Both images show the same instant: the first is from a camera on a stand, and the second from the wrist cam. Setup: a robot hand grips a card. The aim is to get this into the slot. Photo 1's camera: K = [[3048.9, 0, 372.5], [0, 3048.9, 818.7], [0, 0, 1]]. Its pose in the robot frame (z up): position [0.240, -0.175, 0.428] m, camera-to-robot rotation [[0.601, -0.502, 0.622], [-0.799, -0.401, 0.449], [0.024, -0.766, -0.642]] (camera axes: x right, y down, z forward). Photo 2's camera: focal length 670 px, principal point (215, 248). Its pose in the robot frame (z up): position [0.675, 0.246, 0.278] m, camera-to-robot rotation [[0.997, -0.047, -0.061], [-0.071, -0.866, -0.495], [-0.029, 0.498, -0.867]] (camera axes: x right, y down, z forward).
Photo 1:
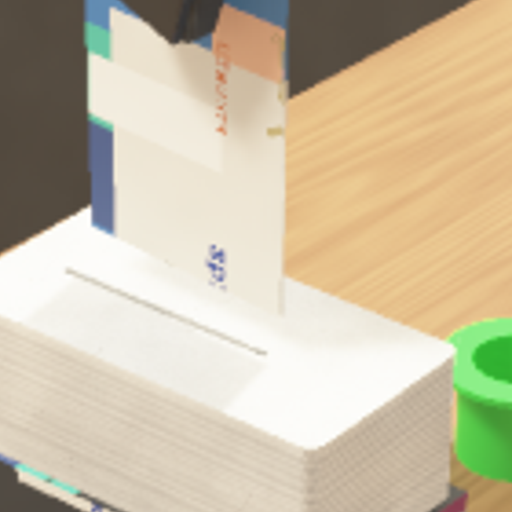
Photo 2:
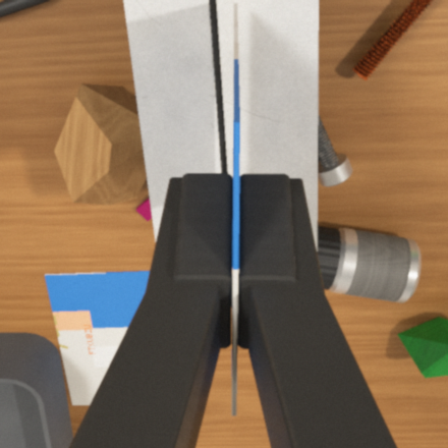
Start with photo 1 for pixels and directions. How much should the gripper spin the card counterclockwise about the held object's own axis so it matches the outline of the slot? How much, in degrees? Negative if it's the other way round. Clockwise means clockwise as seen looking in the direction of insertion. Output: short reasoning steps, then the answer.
Across its tip, its midline runs from (98, 229) to (276, 315)
Matched to the slot, that would run from (92, 232) to (281, 312)
So it's rolled about 4° clockwise
=> +4
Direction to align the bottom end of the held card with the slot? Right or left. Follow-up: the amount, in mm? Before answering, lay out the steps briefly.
Tip at (185, 271), slot at (164, 310)
Gap along the axis ≈ 8.3 mm
Pushed straight in, it lands at (186, 306)
Its miss has a component of 21.6 px right
Scale that way ≈ 4.75 px/mm
Offset = 21.6 / 4.75 = 4.5 mm
=> 4.5 mm left
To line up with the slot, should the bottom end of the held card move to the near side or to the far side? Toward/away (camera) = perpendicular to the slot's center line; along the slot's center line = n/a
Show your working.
Photo 1: tip at (185, 271), slot at (164, 310)
Photo 2: tip at (234, 109), slot at (218, 92)
Let g be the gap along the axis, d the offset away from photo 1's camera, and s the offset to the right in photo 1
s ≈ 4.6 mm
In photo 1 it looks 8.0 mm out along the axis: 0.86 g + 0.51 d = 8.0
In photo 2 it looks 4.0 mm out along the axis: 0.29 g - 0.72 d + 0.63 s = 4.0
Solving: g = 8.2 mm, d = 1.8 mm
=> near side
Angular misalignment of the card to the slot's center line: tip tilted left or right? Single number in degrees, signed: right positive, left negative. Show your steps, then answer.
Tip at (185, 271)
50 mm back along its center line: (184, 50)
If it were straight, that would be at (181, 49)
The difference has a component of 2.4 px right
At about 5.04 px/mm, that's 2.4 / 5.04 = 0.5 mm
Its rear end leans asin(0.5 / 50) = 1° that way, so its tip points left
=> -1
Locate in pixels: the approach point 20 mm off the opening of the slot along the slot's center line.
(162, 226)
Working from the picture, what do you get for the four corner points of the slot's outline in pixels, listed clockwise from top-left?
(64, 271), (70, 267), (268, 351), (262, 355)
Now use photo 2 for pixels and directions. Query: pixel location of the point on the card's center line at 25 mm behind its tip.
(234, 144)
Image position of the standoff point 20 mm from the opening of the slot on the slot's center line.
(216, 116)
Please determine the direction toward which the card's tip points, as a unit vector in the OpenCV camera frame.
[0.02, -0.51, 0.86]
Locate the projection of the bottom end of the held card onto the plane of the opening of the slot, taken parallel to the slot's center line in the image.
(234, 99)
